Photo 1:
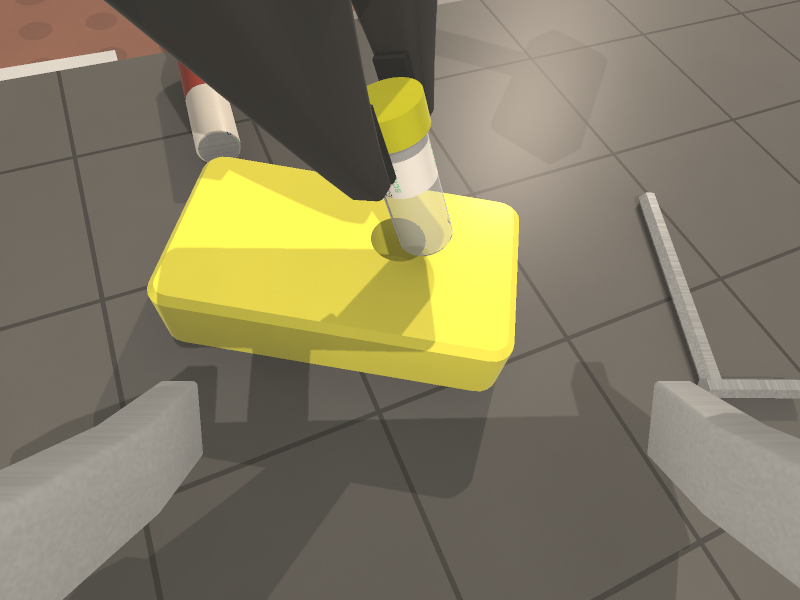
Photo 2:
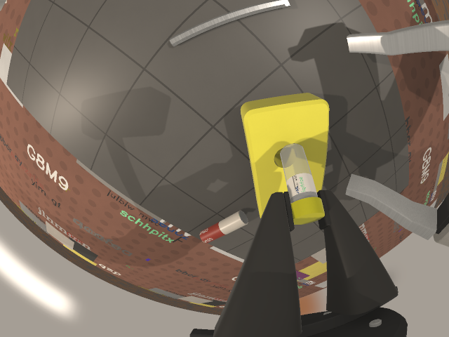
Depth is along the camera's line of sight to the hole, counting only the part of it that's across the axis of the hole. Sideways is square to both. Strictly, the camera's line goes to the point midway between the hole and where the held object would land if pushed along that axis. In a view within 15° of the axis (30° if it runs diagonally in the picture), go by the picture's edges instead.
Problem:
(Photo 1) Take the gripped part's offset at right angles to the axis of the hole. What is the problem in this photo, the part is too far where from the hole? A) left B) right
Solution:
B
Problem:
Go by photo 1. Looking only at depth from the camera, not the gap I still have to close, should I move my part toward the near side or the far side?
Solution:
Toward the far side.
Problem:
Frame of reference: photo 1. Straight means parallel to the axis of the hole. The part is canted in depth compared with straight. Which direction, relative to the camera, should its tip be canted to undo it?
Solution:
Away from the camera
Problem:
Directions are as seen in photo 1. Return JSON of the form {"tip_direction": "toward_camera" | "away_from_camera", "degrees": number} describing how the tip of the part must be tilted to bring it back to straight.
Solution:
{"tip_direction": "away_from_camera", "degrees": 6}
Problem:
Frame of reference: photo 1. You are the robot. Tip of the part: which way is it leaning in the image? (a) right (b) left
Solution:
a
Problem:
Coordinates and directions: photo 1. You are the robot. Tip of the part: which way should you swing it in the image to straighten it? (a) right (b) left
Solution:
b
